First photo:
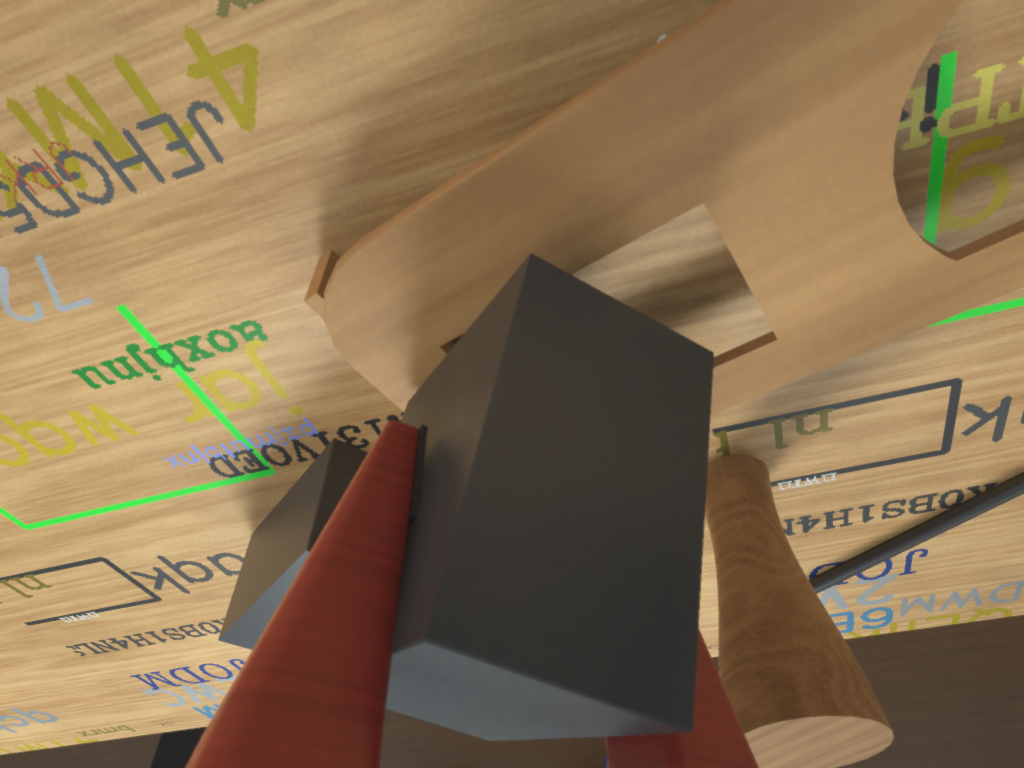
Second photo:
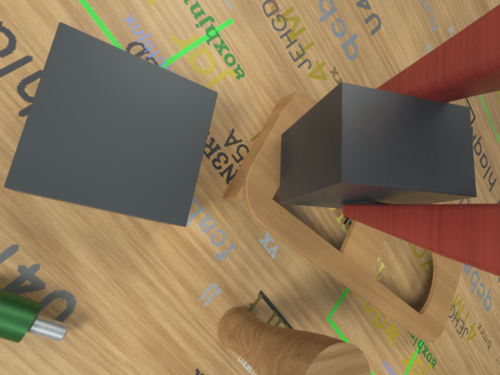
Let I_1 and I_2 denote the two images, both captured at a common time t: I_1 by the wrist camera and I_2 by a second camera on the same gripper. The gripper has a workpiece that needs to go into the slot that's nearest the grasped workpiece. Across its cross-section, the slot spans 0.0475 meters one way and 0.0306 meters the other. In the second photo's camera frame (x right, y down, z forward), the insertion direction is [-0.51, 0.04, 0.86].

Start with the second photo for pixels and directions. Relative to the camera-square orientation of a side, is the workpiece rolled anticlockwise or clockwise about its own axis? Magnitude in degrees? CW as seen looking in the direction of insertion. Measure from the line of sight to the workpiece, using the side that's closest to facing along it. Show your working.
Across its leading end, its midline runs from (330, 207) to (330, 141)
Square to the camera, that would run from (343, 205) to (317, 143)
So it's rolled about 26° clockwise
Final answer: clockwise, 26°
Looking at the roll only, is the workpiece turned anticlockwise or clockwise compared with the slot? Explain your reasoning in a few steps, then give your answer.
Across its leading end, its midline runs from (330, 207) to (330, 141)
Matched to the slot, that would run from (316, 202) to (343, 147)
So it's rolled about 27° anticlockwise
Final answer: anticlockwise
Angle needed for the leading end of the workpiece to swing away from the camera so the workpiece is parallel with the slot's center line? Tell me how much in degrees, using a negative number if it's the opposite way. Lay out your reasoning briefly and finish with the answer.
Leading end at (330, 174)
30 mm back along its center line: (373, 156)
If it were straight, that would be at (391, 167)
The difference has a component of 14.0 px nearer to the camera
At about 1.88 px/mm, that's 14.0 / 1.88 = 7.4 mm
Its rear end leans asin(7.4 / 30) = 14° that way, so its leading end points further from the camera
Final answer: -14
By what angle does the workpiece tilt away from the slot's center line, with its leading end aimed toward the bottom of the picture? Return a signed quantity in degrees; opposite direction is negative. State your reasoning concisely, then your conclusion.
Leading end at (330, 174)
30 mm back along its center line: (373, 156)
If it were straight, that would be at (391, 167)
The difference has a component of 11.6 px toward the top of the picture
At about 2.86 px/mm, that's 11.6 / 2.86 = 4.1 mm
Its rear end leans asin(4.1 / 30) = 8° that way, so its leading end points toward the bottom of the picture
Final answer: +8
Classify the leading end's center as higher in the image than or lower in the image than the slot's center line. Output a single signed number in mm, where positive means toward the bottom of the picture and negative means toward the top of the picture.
-10.9
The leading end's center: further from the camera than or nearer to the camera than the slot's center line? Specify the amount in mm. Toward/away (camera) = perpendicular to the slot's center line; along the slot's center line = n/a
nearer, 3.4 mm
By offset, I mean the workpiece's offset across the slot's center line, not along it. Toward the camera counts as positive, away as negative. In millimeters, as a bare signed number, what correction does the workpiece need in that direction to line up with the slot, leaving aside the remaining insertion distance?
-3.4
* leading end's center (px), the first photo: (541, 379)
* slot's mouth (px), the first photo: (607, 343)
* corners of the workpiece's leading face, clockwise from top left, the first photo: (531, 251), (714, 351), (548, 463), (408, 400)
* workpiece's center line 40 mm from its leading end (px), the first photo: (482, 635)
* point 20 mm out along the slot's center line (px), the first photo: (621, 432)
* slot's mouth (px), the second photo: (323, 199)
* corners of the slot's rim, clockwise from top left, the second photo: (302, 141), (365, 199), (342, 253), (272, 199)
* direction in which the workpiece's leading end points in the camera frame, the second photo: [-0.27, 0.16, 0.95]
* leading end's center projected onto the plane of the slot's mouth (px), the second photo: (316, 175)
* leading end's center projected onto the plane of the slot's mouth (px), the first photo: (539, 341)
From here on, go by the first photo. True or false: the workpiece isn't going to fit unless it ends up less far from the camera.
False
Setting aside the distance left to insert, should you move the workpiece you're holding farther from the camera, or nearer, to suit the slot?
Farther
